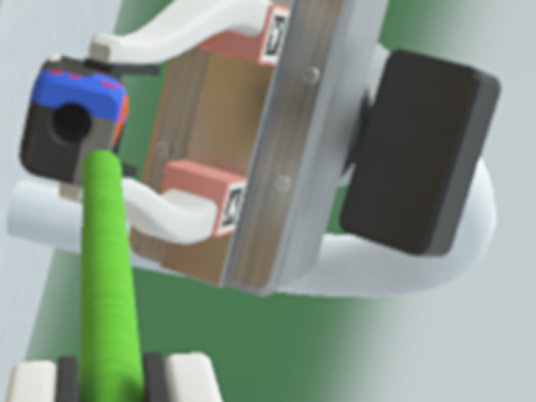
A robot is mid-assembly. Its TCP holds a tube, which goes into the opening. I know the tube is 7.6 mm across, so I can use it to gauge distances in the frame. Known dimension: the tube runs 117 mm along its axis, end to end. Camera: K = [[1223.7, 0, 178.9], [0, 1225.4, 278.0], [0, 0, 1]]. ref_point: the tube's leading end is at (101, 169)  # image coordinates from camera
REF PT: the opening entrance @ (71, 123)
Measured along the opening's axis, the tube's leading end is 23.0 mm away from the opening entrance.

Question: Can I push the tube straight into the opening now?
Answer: No. Swing the tube's rear end 6.2° up in the image, pivoting on its tip. Shift the tube 6.0 mm left and 5.9 mm up in the image. Then push it straight in.
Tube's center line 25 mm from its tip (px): (103, 208)
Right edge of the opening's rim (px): (92, 122)
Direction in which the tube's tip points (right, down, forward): [-0.07, -0.36, 0.93]
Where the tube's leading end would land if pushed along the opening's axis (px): (100, 150)
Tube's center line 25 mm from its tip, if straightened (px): (102, 193)
